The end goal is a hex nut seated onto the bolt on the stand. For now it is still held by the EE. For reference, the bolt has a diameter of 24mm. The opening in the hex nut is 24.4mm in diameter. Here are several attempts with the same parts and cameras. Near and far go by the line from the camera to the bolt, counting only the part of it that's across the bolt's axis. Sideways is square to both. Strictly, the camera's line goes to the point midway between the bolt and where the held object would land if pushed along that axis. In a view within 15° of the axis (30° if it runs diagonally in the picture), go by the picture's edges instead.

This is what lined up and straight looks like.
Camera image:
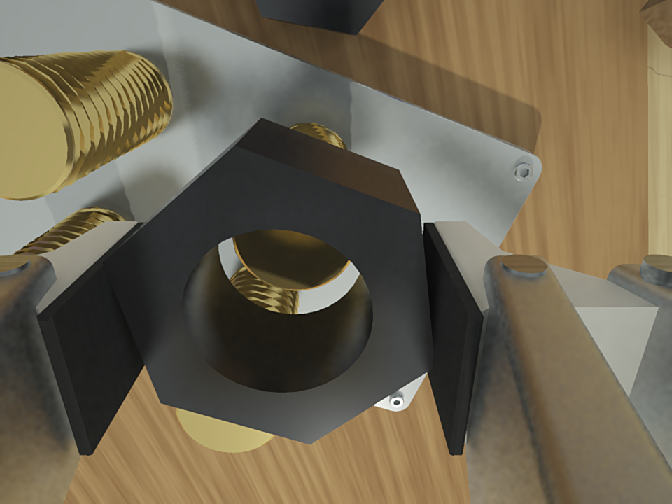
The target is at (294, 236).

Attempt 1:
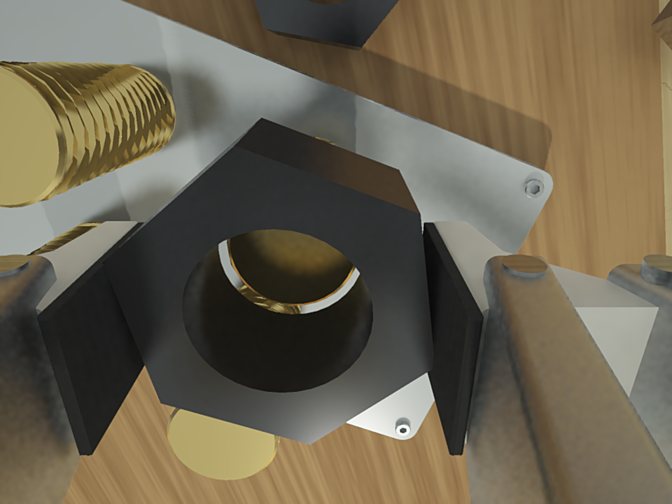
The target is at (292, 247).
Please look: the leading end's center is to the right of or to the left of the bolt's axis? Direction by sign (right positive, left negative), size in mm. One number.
0.0

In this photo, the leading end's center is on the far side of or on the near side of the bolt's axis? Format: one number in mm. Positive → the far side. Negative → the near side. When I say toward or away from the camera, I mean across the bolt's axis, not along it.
0.0

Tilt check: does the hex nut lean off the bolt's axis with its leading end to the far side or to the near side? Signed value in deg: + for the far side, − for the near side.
-3
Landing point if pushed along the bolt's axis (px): (293, 247)
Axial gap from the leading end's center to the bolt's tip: 2.1 mm

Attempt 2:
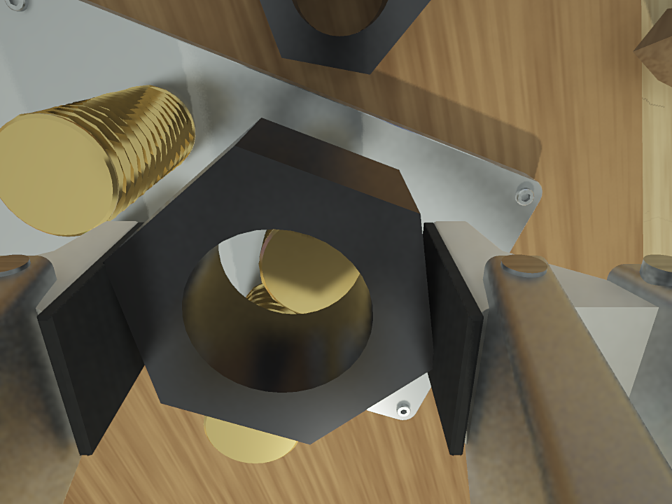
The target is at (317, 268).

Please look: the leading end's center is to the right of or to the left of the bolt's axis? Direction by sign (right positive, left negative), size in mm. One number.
-4.9

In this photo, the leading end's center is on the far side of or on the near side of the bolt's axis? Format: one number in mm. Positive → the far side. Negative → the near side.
-8.2

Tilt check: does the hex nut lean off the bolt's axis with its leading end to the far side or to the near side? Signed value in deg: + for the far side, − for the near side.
0
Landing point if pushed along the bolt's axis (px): (296, 226)
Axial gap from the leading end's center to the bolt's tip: 11.5 mm

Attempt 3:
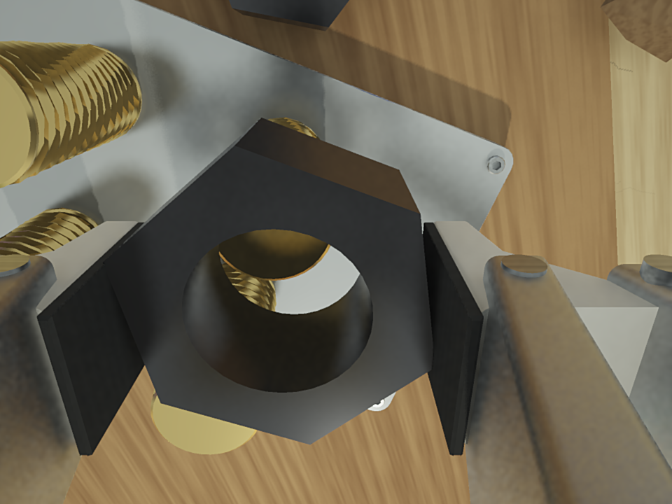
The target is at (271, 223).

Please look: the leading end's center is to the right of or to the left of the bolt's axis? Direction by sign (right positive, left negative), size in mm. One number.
4.0

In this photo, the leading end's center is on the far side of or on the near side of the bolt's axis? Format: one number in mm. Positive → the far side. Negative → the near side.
2.2

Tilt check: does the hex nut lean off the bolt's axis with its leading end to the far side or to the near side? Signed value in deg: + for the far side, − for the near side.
-2
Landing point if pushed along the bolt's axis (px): (292, 238)
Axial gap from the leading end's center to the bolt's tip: 6.1 mm

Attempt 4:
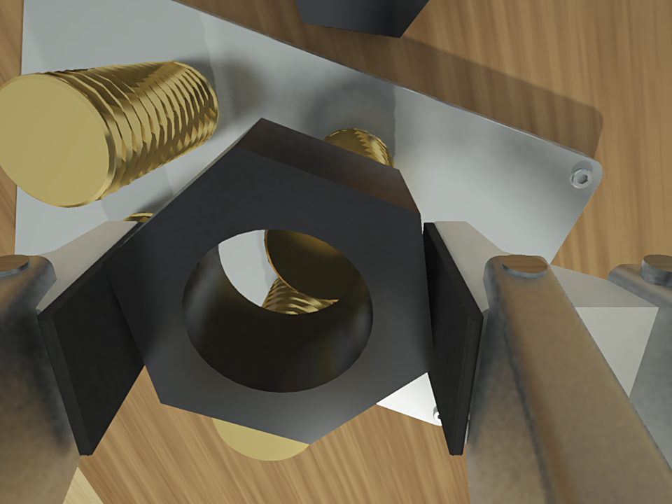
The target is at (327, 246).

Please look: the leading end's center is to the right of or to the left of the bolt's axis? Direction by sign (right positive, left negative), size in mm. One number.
-5.3
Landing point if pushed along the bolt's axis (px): (297, 240)
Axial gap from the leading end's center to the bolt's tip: 4.8 mm

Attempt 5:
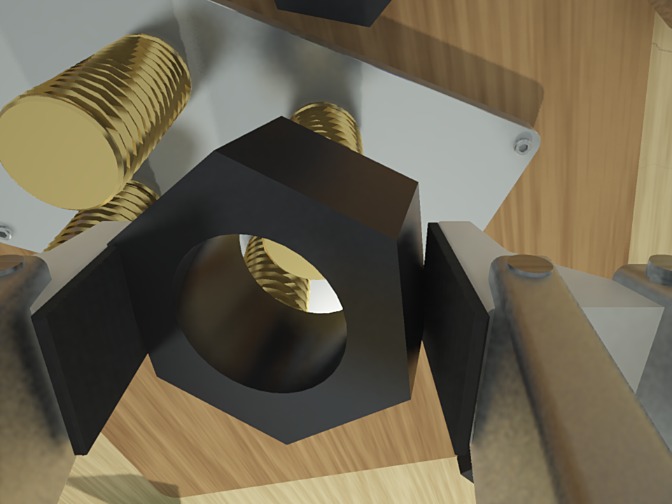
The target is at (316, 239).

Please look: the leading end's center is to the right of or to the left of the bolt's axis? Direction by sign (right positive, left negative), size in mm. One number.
-1.6

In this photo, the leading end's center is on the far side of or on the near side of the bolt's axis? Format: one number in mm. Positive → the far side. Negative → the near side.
-9.6

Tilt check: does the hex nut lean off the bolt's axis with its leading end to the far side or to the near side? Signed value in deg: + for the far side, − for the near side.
7
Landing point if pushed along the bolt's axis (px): (311, 198)
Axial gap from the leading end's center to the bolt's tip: 17.8 mm

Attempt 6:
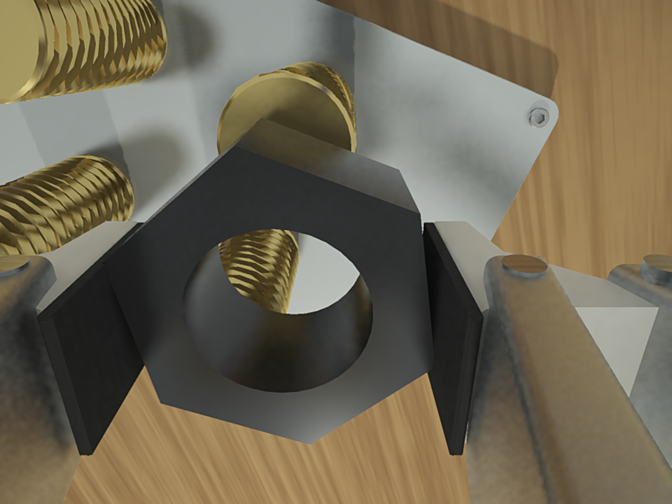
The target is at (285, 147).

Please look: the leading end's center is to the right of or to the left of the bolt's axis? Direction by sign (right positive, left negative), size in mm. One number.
7.4

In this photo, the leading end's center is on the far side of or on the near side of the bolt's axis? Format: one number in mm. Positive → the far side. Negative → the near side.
14.5

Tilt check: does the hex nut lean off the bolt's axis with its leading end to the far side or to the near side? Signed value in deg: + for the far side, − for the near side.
0
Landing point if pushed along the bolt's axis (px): (295, 239)

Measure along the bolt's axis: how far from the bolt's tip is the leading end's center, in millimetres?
Unclear from nearly end-on: probably 1 to 12 mm. A look from the side would help.

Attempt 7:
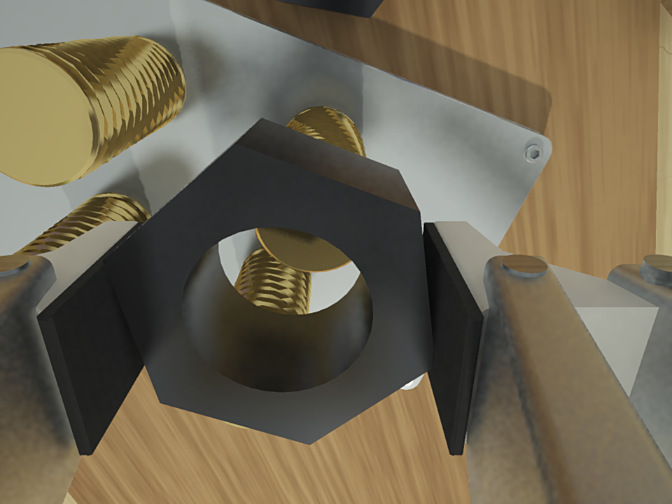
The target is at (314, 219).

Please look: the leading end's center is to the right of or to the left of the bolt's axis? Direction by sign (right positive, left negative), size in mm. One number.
-3.1

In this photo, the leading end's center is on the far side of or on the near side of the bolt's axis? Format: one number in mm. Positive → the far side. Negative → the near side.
2.3

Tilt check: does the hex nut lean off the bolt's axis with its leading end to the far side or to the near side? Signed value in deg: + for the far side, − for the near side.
3
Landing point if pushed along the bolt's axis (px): (296, 228)
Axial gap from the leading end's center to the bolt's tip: 9.9 mm
